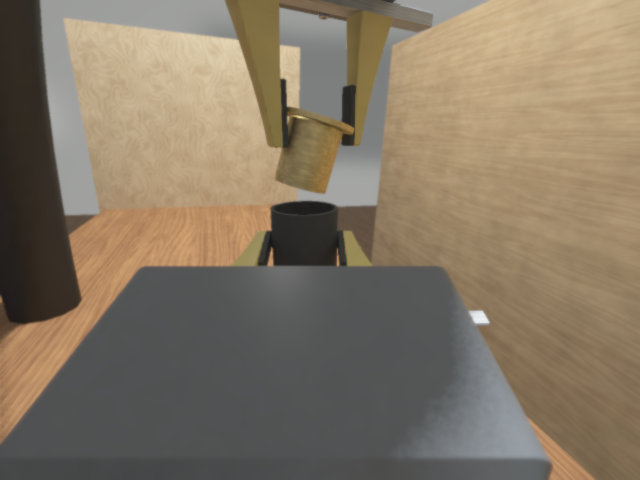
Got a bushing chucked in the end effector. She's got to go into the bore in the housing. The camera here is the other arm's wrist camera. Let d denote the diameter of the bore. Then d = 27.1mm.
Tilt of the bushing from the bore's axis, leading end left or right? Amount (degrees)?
Left, 16°
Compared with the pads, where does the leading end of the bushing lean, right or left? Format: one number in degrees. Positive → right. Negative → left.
-16
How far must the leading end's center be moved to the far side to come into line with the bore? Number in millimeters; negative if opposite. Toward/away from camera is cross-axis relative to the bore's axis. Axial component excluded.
-2
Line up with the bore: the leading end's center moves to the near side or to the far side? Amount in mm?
Near side, 2 mm
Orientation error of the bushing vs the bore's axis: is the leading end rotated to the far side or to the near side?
Near side
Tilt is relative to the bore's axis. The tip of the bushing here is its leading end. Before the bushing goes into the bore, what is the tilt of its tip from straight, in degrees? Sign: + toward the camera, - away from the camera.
+3°
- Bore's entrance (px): (304, 207)
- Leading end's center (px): (300, 185)
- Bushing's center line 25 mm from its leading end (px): (315, 128)
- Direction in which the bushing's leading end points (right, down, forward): [-0.28, 0.93, 0.25]
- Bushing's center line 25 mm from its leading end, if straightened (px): (298, 125)
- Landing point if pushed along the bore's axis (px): (300, 206)
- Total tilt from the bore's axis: 16°
